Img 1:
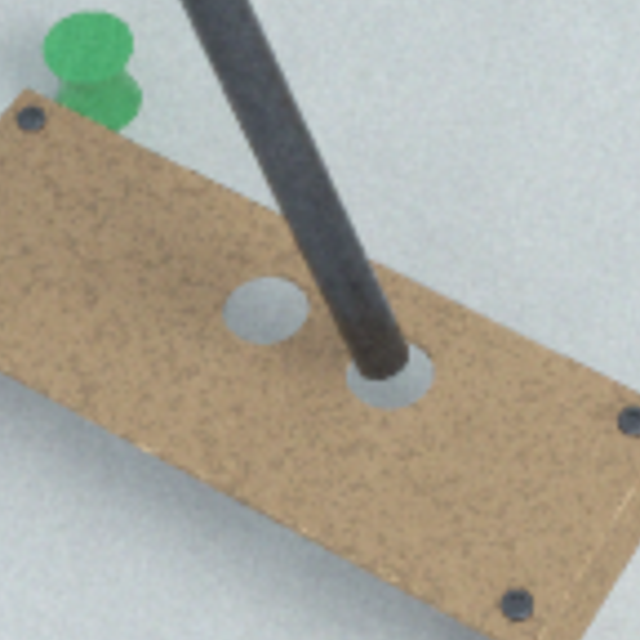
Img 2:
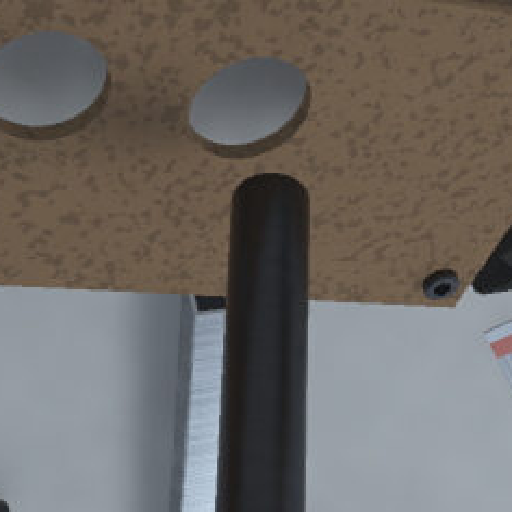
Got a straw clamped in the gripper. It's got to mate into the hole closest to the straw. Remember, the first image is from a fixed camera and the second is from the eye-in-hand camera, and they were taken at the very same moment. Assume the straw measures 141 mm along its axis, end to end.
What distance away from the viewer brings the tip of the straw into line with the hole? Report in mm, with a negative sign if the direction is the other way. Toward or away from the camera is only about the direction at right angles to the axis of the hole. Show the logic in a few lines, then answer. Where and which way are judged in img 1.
Img 1: tip at [382, 357], hole at [389, 370]
Img 2: tip at [270, 202], hole at [249, 110]
Let g be the gap along the axis, d the offset away from img 1's camera, and s the offset to the right in img 1
s ≈ -1.0 mm
In img 1 it looks 2.0 mm out along the axis: 0.53 g + 0.85 d = 2.0
In img 2 it looks 9.8 mm out along the axis: 0.7 g - 0.71 d - 0.02 s = 9.8
Solving: g = 10.0 mm, d = -3.9 mm
Answer: 3.9

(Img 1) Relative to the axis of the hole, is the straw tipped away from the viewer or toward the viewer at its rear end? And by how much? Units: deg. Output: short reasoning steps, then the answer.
Tip at [382, 357]
50 mm back along its center line: [284, 147]
If it were straight, that would be at [368, 163]
The difference has a component of 29.0 px away from the viewer
At about 5.74 px/mm, that's 29.0 / 5.74 = 5.1 mm
Its rear end leans asin(5.1 / 50) = 6° that way, so its tip points toward the viewer
Answer: away, 6°

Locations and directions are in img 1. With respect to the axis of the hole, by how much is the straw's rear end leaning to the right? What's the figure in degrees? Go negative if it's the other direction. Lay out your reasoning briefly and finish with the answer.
Tip at [382, 357]
50 mm back along its center line: [284, 147]
If it were straight, that would be at [368, 163]
The difference has a component of 83.5 px to the left
At about 7.06 px/mm, that's 83.5 / 7.06 = 11.8 mm
Its rear end leans asin(11.8 / 50) = 14° that way, so its tip points to the right
Answer: -14
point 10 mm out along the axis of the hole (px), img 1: [387, 335]
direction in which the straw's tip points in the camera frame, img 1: [0.28, 0.69, 0.66]
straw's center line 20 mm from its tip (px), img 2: [265, 344]
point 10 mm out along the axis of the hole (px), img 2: [270, 175]
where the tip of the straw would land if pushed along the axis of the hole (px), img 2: [250, 138]
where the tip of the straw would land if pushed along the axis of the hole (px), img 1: [384, 392]
